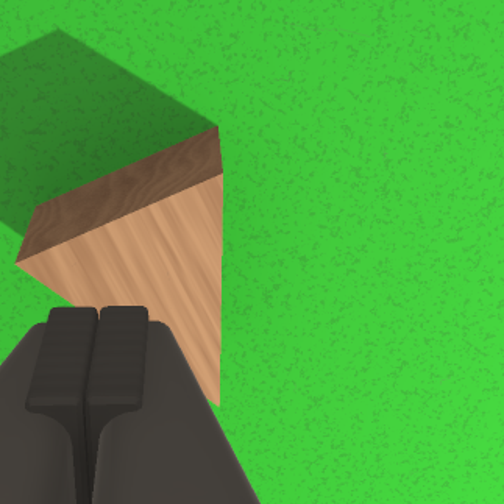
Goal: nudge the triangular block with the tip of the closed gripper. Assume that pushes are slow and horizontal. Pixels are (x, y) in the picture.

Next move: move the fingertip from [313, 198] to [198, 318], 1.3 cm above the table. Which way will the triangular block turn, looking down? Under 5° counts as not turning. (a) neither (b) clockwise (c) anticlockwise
b
